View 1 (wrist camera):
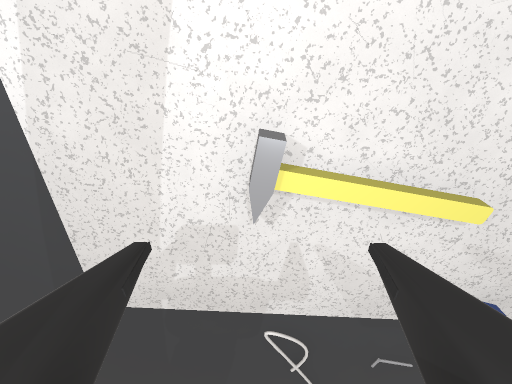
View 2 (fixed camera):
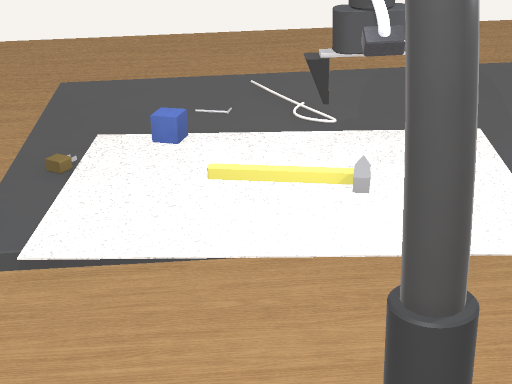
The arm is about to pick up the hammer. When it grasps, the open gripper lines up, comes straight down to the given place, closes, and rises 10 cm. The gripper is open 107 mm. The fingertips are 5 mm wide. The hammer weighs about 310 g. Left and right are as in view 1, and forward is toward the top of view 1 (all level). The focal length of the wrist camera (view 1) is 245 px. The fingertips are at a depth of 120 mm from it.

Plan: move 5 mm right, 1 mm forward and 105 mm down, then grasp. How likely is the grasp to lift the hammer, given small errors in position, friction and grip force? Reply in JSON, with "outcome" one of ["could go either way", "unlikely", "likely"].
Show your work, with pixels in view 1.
Open fingertips: [203, 160] and [327, 160]
Their height above the table: 16 mm
Way in: clear.
The fingers overlap it by 6 mm from their tips.
Width at the pads: 23 mm
Once gripped, the pads press on it about 10° from head-on.
Weight: about 310 g
Center of mass: [281, 175], 21 mm horizontally from the middle of where it's gripped
The pads can hold that.
Answer: {"outcome": "likely"}

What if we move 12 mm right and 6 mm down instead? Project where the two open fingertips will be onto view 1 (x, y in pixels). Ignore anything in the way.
[178, 237] and [387, 238]

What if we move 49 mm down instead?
[179, 194] and [340, 194]

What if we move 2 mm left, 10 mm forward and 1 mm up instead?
[141, 229] and [371, 230]

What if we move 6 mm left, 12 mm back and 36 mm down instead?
[167, 219] and [333, 220]
